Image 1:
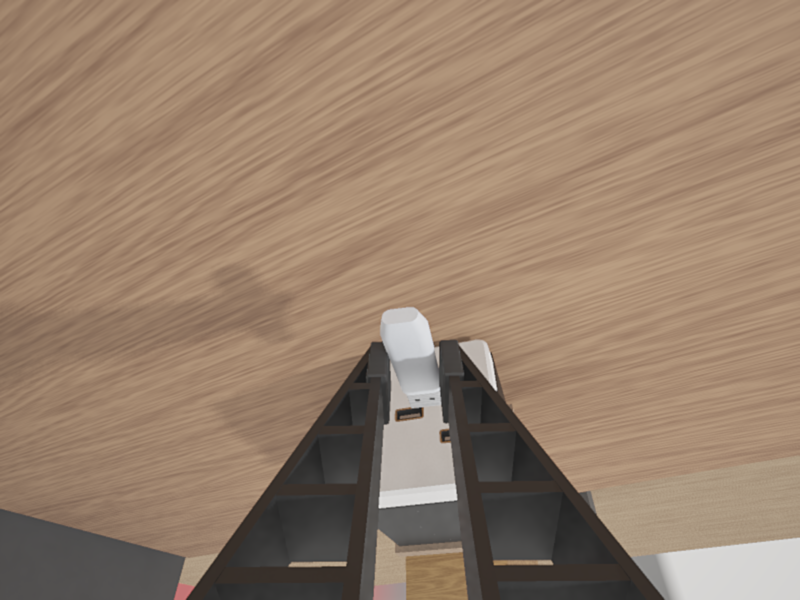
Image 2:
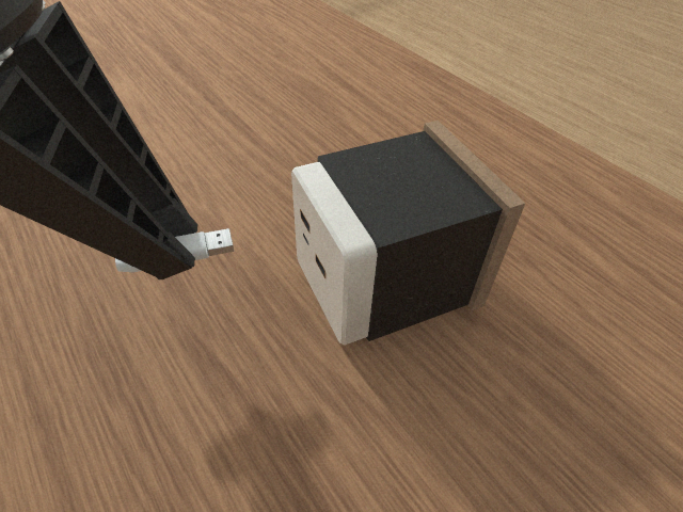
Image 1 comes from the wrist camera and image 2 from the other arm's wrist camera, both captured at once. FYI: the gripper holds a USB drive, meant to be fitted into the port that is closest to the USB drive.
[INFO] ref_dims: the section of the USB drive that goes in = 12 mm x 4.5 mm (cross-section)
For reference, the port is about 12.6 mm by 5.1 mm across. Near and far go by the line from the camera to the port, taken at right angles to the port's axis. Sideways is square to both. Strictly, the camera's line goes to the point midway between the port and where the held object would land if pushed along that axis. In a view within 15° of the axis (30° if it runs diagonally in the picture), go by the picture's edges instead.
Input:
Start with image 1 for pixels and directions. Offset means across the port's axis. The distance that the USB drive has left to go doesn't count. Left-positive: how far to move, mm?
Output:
-3.8 mm

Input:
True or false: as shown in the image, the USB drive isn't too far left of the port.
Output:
False

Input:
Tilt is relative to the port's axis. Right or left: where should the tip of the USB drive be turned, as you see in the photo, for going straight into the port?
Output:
right

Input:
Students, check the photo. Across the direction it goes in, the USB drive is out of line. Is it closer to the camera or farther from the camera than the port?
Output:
Closer

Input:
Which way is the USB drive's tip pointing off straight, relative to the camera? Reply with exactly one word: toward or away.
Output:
away

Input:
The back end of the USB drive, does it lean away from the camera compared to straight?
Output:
No

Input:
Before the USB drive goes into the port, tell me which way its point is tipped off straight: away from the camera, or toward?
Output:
Away
